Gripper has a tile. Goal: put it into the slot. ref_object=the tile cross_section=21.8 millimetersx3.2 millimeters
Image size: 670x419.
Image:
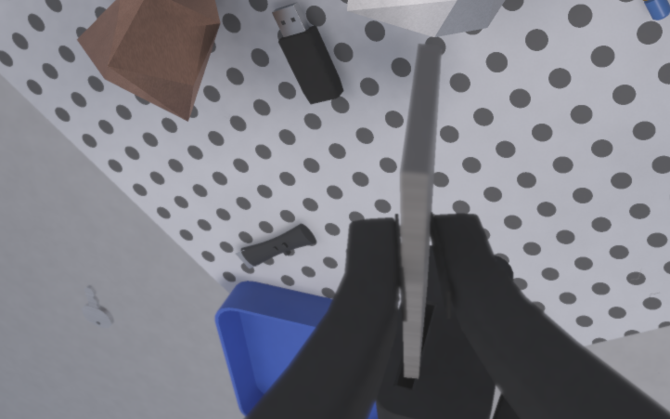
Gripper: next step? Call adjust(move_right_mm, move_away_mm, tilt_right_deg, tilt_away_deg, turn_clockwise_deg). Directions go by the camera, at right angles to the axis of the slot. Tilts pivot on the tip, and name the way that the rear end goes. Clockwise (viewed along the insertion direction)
adjust(0.1, 0.2, -1, 8, 9)
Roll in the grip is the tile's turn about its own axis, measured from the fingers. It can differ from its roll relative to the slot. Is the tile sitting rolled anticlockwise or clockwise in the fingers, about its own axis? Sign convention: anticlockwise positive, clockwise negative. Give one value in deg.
-10
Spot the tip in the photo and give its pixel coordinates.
(416, 330)
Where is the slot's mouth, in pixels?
(416, 342)
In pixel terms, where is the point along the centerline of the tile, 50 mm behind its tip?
(419, 214)
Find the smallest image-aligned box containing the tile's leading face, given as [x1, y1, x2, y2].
[404, 286, 427, 378]
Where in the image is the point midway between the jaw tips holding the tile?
(414, 223)
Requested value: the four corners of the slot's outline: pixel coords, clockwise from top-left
(420, 301), (434, 304), (412, 387), (396, 384)
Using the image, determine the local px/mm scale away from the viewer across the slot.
3.8
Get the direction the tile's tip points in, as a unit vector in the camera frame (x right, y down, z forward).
[-0.04, 0.58, 0.82]
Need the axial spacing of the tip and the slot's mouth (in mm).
6.0 mm
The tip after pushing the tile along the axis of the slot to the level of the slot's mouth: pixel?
(416, 343)
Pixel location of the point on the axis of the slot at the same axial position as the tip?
(416, 329)
